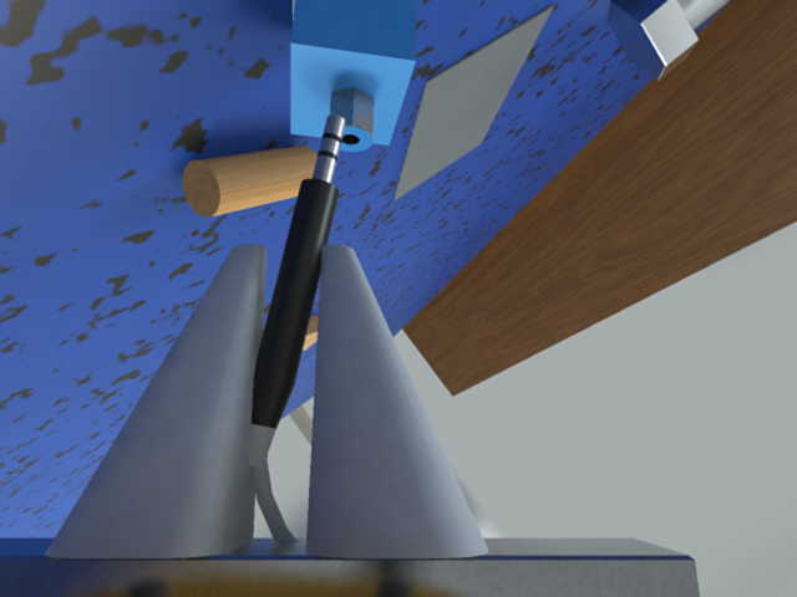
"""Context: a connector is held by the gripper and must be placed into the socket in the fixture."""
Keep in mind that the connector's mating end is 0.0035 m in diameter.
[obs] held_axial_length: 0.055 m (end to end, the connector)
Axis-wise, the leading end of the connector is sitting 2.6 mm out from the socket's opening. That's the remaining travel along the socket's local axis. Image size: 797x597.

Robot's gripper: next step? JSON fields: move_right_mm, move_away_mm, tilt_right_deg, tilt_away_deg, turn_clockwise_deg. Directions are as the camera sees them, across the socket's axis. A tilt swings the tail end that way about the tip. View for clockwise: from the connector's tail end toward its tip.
{"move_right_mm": 2.7, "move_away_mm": 10.9, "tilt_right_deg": 9, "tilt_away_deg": -2, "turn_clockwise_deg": 0}
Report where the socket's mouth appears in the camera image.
(350,139)
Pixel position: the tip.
(336,118)
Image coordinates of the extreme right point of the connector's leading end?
(343,119)
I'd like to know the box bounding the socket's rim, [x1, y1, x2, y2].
[340, 134, 359, 144]
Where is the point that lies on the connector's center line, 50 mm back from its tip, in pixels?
(270,393)
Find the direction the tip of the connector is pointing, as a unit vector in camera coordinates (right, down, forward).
[0.18, -0.95, 0.26]
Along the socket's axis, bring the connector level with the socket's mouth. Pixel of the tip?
(337,105)
